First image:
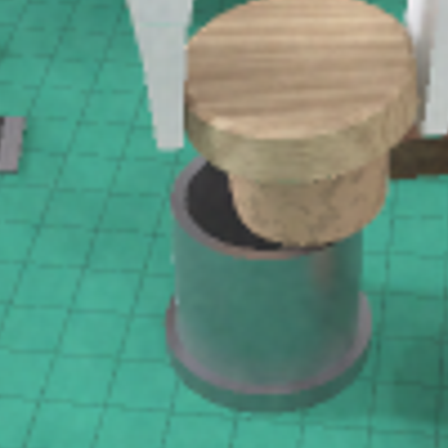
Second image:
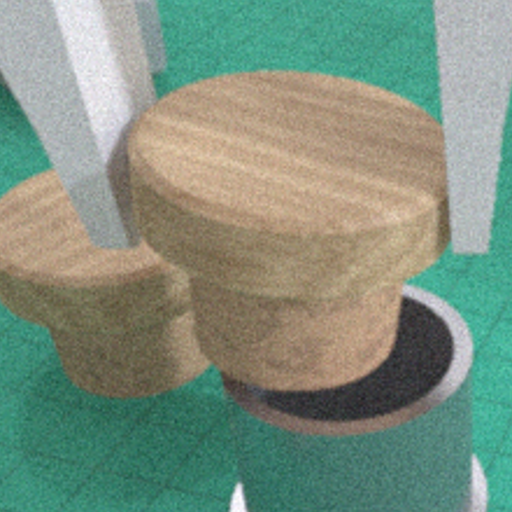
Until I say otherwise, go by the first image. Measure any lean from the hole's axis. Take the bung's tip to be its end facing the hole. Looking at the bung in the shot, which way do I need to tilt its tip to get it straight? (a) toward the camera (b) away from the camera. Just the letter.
a

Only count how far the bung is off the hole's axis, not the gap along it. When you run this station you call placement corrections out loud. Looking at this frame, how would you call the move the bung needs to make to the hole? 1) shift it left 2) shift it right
1

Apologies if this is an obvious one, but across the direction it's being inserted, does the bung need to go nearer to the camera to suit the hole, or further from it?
further

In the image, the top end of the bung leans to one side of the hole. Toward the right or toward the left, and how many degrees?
Toward the left, 6°
